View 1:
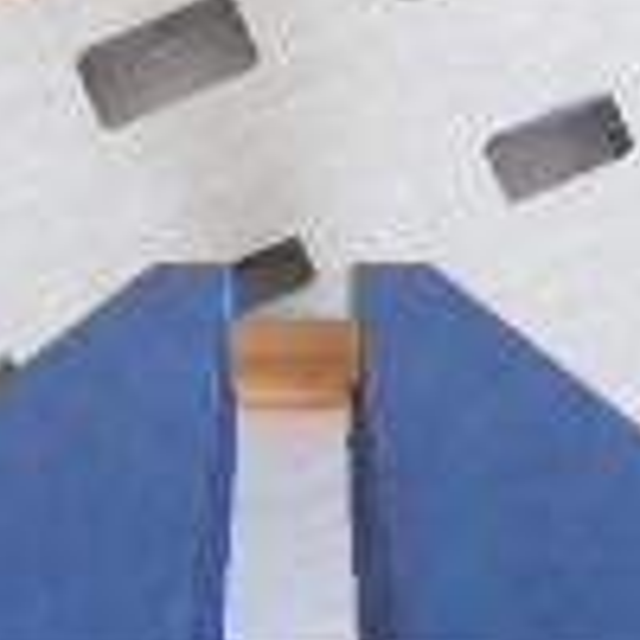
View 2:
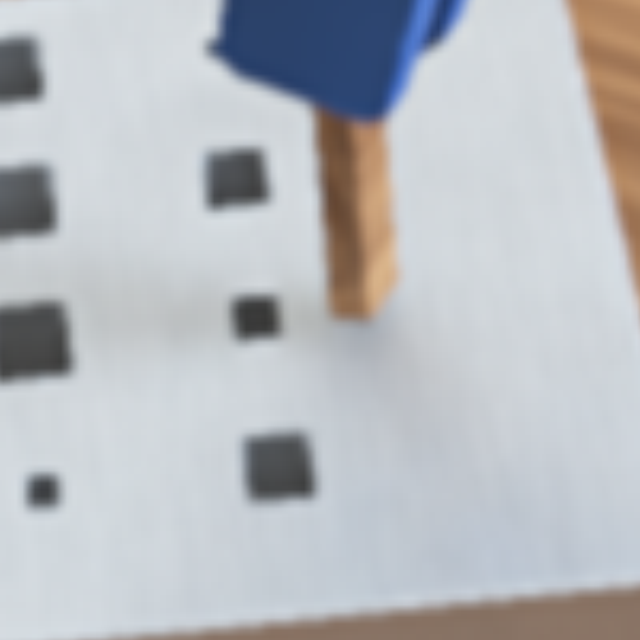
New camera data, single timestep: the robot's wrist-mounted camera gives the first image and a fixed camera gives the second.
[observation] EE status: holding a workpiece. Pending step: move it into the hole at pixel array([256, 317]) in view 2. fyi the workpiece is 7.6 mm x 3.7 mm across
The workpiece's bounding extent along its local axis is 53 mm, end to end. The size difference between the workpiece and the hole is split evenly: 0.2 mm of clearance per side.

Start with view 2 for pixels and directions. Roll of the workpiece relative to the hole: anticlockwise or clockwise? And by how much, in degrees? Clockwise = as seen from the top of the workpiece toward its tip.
Clockwise, 24 degrees

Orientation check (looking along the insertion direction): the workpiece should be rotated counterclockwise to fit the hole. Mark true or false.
True

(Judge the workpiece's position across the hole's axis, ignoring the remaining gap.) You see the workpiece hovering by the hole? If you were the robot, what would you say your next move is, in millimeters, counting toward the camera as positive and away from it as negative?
-1 mm

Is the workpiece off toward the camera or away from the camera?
toward the camera

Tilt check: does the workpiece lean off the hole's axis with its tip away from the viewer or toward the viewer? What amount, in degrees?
0 degrees

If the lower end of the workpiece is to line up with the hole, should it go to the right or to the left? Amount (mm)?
Left, 9 mm

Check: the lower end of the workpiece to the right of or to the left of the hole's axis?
Right
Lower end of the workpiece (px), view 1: [292, 390]
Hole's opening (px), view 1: [262, 277]
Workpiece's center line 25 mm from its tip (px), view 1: [292, 373]
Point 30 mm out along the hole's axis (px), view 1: [257, 239]
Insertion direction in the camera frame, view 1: [-0.04, 0.20, 0.98]
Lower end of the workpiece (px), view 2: [364, 299]
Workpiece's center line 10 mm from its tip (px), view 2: [355, 190]
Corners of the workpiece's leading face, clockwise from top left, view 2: [358, 275], [401, 279], [370, 323], [327, 319]
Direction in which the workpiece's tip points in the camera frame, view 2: [0.12, 0.86, 0.50]
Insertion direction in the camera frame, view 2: [0.12, 0.86, 0.50]
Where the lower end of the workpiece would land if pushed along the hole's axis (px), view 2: [365, 313]
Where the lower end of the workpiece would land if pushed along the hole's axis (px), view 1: [292, 390]
